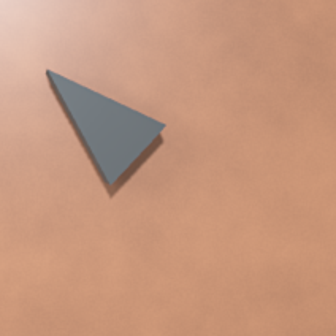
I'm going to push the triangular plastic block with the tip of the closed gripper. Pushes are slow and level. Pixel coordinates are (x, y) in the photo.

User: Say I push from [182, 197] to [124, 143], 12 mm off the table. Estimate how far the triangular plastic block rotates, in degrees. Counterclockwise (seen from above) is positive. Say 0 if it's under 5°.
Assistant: 0
